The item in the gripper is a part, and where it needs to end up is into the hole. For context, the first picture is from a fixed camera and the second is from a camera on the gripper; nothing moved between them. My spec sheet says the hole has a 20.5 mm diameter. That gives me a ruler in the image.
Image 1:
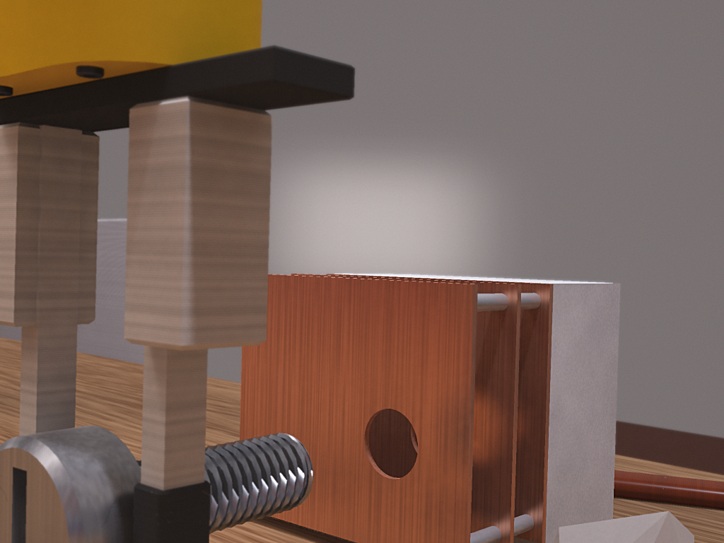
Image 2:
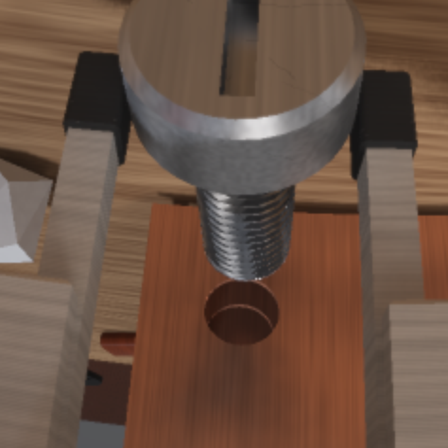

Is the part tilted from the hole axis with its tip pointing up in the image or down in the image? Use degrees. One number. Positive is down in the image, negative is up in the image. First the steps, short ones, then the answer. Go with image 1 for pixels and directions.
Tip at [286, 470]
50 mm back along its center line: [127, 508]
If it were straight, that would be at [120, 505]
The difference has a component of 4.7 px down in the image
At about 4.7 px/mm, that's 4.7 / 4.7 = 1.0 mm
Its back end leans asin(1.0 / 50) = 1° that way, so its tip points up in the image
So: -1

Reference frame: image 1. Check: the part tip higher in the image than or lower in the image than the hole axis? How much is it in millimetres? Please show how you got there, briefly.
Tip at [286, 470], hole at [390, 443]
Gap along the axis ≈ 41.9 mm
Pushed straight in, it lands at [390, 448]
Its miss has a component of 4.5 px down in the image
Scale that way ≈ 3.48 px/mm
Offset = 4.5 / 3.48 = 1.3 mm
So: 1.3 mm lower

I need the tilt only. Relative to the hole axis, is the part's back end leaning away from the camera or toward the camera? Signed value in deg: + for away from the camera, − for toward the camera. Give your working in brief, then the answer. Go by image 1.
Tip at [286, 470]
50 mm back along its center line: [127, 508]
If it were straight, that would be at [120, 505]
The difference has a component of 6.2 px toward the camera
At about 2.61 px/mm, that's 6.2 / 2.61 = 2.4 mm
Its back end leans asin(2.4 / 50) = 3° that way, so its tip points away from the camera
So: -3
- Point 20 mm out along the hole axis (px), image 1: [344, 453]
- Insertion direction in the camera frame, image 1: [0.66, 0.01, 0.75]
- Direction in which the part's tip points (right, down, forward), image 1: [0.63, 0.00, 0.78]
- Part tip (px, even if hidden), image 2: [247, 243]
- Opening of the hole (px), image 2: [241, 310]
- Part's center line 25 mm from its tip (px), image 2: [245, 191]
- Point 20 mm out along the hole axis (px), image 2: [244, 284]
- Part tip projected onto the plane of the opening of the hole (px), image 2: [241, 306]
